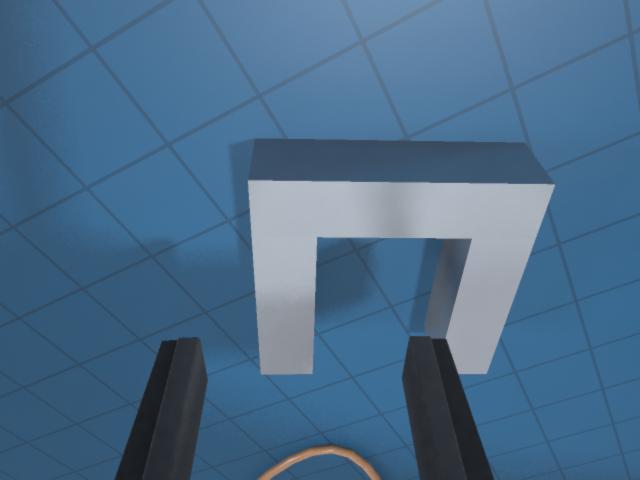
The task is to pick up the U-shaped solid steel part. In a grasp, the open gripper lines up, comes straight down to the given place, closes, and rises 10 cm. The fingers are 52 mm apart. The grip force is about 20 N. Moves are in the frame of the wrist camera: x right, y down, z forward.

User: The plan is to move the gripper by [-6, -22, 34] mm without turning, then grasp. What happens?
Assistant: It's held firmly, and lifts cleanly.
